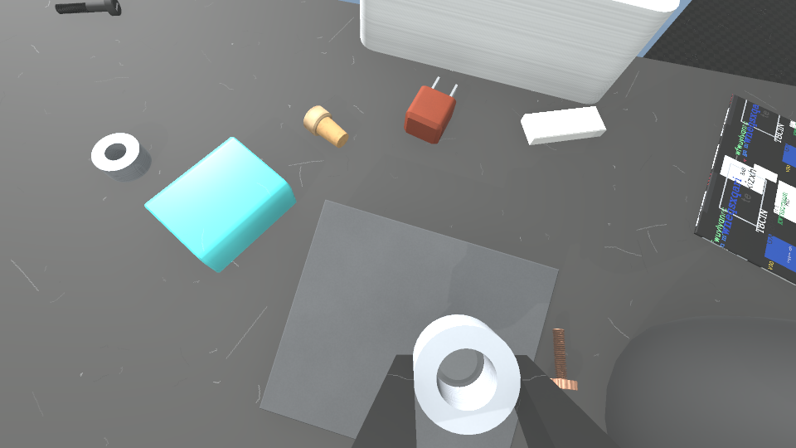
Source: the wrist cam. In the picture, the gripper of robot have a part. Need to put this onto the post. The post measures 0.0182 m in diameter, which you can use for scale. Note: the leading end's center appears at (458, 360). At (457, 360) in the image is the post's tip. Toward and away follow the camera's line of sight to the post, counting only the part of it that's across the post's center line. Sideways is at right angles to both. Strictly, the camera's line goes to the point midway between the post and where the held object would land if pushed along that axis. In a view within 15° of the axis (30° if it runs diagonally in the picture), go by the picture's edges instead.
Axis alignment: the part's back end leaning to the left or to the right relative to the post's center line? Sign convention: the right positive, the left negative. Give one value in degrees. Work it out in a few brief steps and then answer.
Leading end at (458, 360)
10 mm back along its center line: (462, 369)
If it were straight, that would be at (462, 369)
The difference has a component of 0.1 px to the left
At about 3.0 px/mm, that's 0.1 / 3.0 = 0.0 mm
Its back end leans asin(0.0 / 10) = 0° that way
Final answer: 0
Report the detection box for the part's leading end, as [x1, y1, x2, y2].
[412, 314, 503, 407]
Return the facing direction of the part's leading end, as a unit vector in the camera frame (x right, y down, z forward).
[0.02, 0.07, 1.00]
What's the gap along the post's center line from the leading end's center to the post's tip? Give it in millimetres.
1.1 mm
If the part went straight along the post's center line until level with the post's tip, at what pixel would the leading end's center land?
(457, 359)
